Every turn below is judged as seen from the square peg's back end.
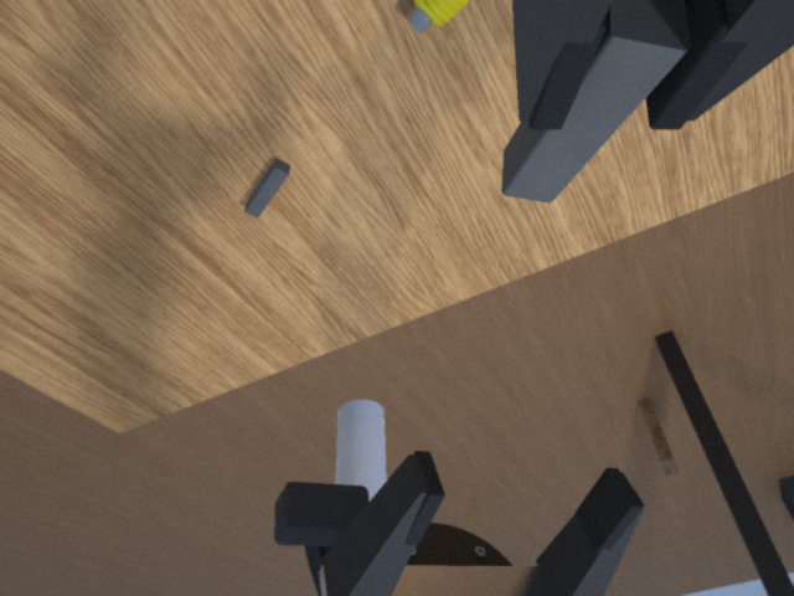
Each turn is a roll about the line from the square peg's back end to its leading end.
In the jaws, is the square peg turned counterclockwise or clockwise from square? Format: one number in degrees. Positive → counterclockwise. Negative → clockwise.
-6
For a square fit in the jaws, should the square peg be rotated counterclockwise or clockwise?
counterclockwise
